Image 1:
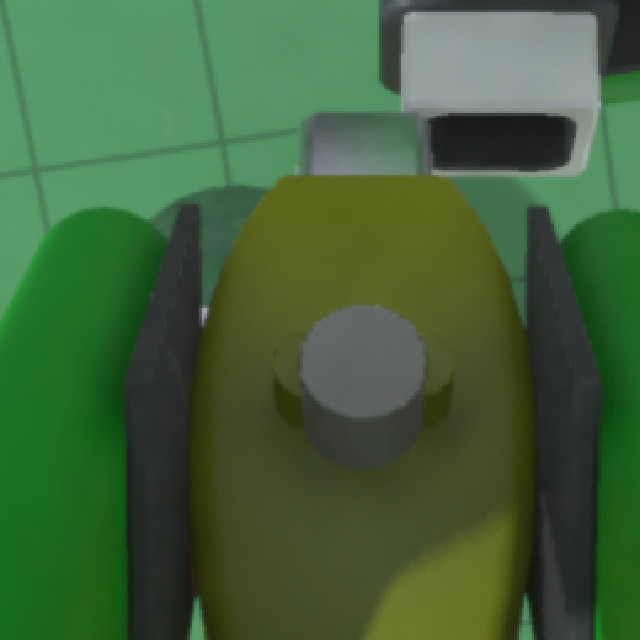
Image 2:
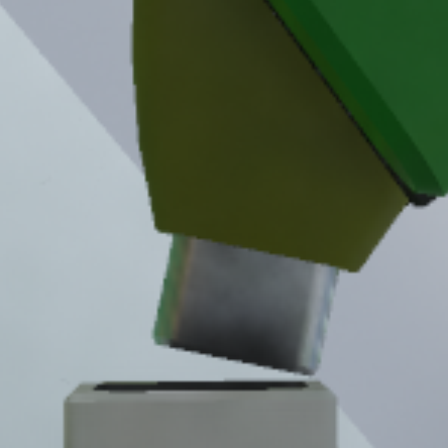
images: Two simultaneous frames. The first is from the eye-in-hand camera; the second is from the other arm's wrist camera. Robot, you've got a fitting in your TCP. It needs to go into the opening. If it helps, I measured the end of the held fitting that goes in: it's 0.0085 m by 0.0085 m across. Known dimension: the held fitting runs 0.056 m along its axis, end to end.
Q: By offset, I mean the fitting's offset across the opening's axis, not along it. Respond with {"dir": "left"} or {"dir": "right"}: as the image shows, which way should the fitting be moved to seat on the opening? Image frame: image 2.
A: {"dir": "left"}

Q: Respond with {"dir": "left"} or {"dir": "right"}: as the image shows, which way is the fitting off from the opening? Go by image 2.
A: {"dir": "right"}

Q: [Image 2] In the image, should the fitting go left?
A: Yes

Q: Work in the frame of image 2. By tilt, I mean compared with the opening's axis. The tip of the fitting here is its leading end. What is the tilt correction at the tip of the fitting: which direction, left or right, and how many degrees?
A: Right, 12°

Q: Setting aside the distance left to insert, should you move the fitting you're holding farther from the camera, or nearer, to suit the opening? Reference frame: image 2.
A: Nearer
